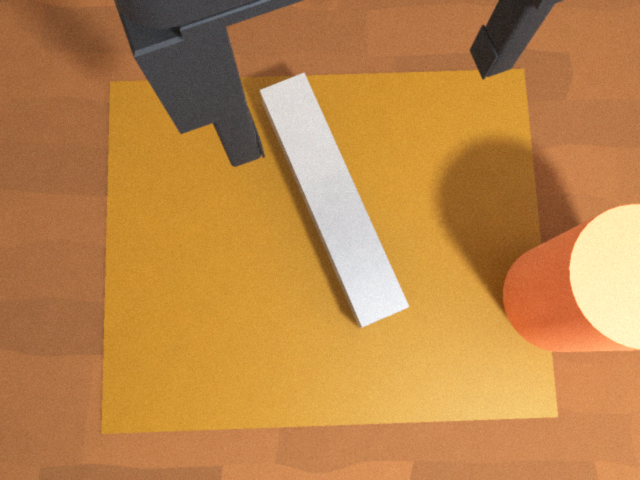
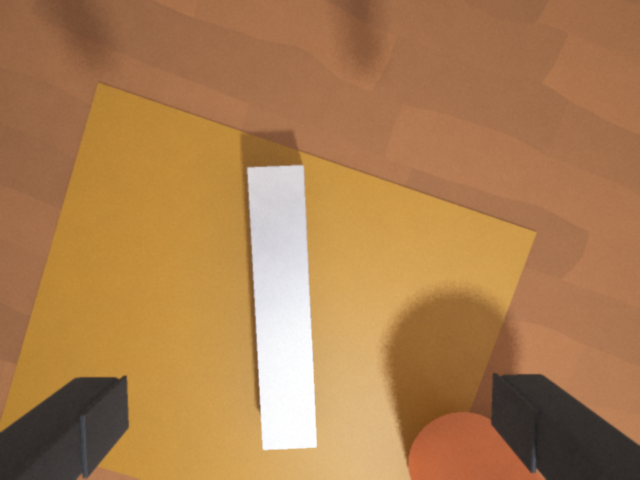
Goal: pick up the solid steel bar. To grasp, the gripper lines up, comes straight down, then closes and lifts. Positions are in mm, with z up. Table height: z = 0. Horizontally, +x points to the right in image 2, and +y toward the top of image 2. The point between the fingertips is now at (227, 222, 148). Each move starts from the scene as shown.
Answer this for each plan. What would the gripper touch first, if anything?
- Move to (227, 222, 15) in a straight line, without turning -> Nothing
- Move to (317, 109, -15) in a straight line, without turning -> The cylinder
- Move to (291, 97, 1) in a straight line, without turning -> The cylinder
